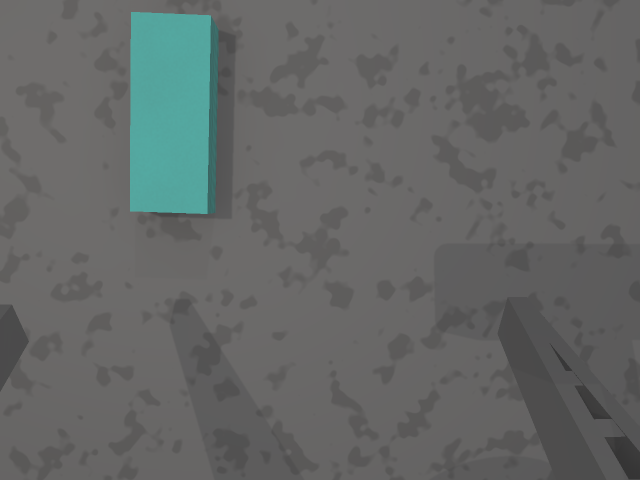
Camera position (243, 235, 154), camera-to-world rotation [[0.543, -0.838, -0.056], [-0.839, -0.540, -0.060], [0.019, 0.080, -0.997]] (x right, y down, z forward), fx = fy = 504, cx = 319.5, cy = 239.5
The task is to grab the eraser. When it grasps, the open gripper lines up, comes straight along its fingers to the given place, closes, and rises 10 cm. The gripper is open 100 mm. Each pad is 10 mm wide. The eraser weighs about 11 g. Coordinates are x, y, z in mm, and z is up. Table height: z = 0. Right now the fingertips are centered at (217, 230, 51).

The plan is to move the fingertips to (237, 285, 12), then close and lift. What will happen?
It's held firmly, and lifts cleanly.
